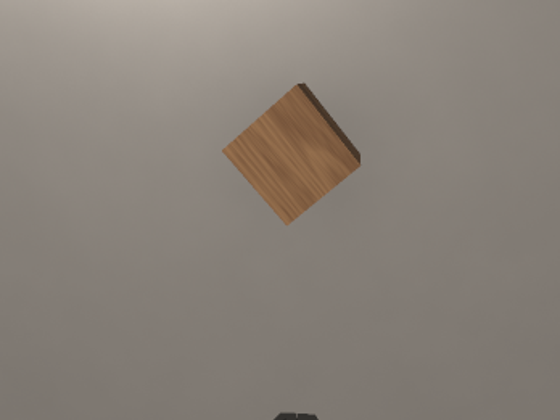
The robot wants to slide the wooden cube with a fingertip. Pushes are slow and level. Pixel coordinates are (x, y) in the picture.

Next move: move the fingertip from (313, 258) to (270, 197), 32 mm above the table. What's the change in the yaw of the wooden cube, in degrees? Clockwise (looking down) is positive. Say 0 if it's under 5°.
22
